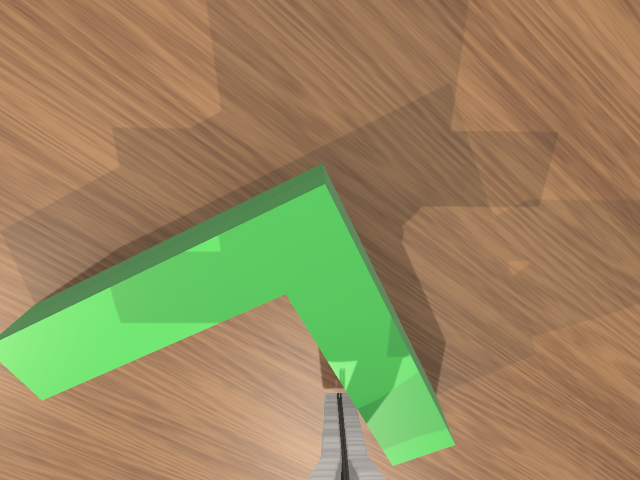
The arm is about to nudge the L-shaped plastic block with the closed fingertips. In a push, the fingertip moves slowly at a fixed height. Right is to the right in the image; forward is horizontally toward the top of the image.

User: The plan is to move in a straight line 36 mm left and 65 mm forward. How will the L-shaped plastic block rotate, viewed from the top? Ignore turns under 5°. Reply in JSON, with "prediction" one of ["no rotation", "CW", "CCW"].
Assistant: {"prediction": "no rotation"}

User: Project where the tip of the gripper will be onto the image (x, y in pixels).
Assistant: (214, 244)

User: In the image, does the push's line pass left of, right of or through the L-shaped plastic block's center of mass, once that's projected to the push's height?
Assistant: Through it
